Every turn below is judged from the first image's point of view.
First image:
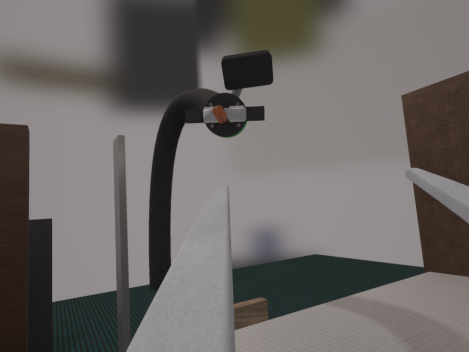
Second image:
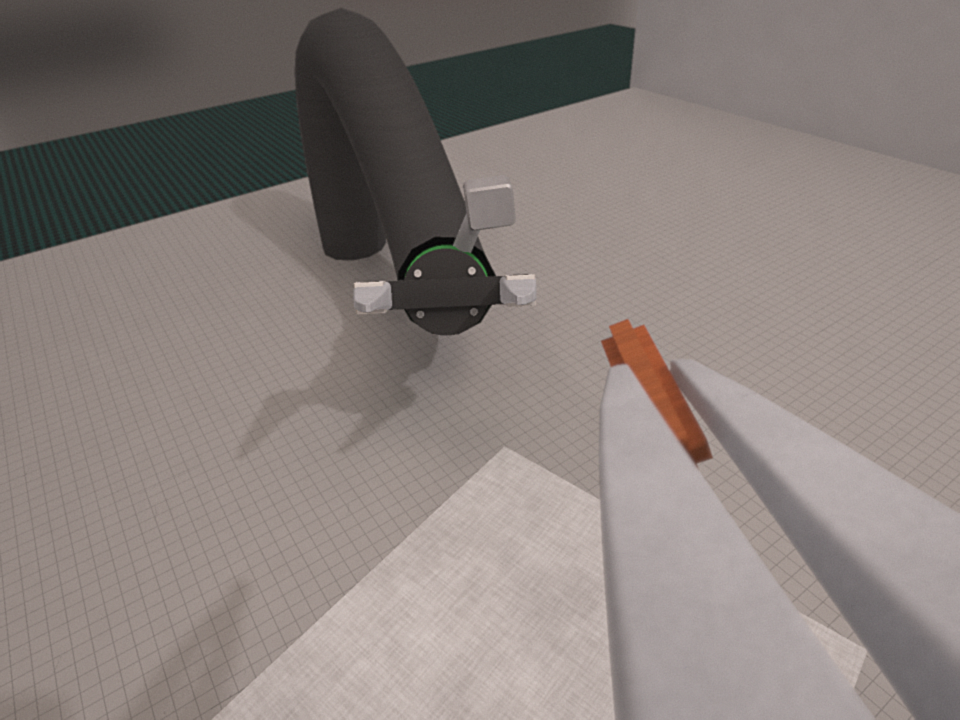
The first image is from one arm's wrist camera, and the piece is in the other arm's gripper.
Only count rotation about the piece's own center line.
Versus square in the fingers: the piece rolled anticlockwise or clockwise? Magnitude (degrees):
clockwise, 19°

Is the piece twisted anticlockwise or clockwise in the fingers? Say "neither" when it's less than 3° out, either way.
clockwise
